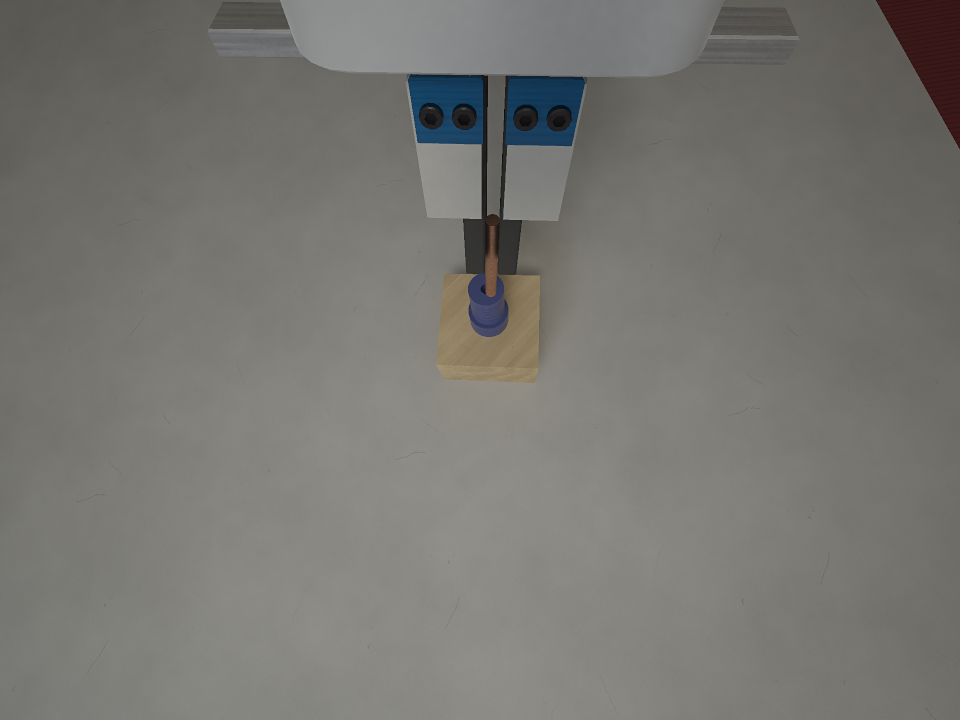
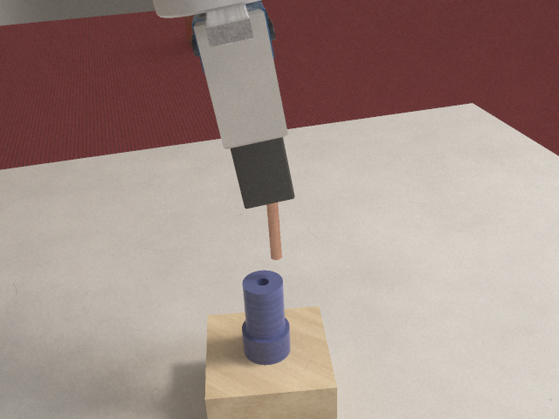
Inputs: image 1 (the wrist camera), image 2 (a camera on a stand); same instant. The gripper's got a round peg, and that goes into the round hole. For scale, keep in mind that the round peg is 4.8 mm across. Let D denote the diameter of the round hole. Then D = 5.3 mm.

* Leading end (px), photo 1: (490, 292)
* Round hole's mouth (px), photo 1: (485, 288)
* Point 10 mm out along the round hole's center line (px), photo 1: (484, 279)
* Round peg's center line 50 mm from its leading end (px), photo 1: (492, 225)
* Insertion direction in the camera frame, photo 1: [0.07, 0.29, 0.95]
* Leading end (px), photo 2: (276, 257)
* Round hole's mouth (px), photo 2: (262, 281)
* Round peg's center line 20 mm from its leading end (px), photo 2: (273, 215)
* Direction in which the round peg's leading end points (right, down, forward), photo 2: [0.07, 0.89, 0.45]
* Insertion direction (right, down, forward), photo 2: [0.04, 0.87, 0.49]
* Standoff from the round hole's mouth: 10.1 mm
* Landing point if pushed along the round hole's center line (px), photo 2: (277, 276)
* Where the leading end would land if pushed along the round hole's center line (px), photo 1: (491, 301)
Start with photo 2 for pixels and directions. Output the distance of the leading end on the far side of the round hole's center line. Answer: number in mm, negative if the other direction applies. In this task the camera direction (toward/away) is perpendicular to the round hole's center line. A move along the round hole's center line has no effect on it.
3.3
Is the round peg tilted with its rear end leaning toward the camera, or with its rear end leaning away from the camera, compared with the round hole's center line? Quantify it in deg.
Away, 3°
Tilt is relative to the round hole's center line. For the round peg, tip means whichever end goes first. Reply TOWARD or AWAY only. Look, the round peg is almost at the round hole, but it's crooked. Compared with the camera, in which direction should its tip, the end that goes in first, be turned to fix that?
AWAY
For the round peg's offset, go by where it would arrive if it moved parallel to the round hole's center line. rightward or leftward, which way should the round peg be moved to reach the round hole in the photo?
leftward
